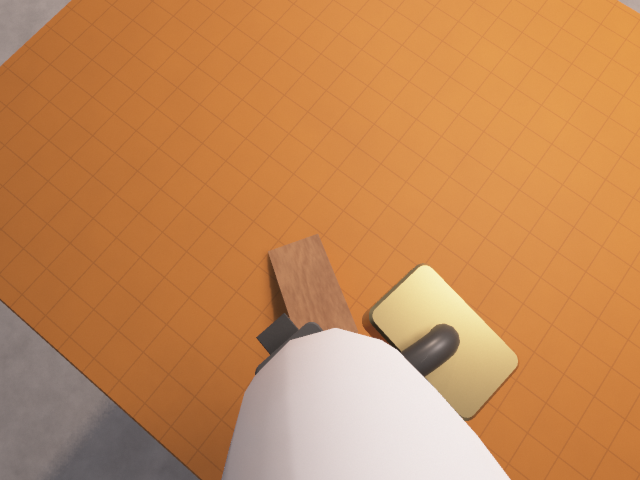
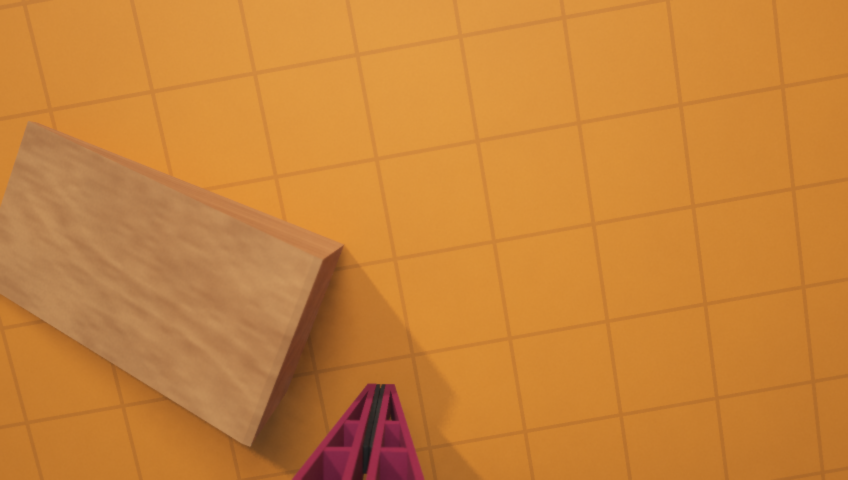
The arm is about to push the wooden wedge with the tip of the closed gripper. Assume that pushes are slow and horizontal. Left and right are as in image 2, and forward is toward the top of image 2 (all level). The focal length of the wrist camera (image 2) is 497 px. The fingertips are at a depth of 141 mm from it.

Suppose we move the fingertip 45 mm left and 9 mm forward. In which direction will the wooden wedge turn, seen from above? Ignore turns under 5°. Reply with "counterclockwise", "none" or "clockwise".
clockwise
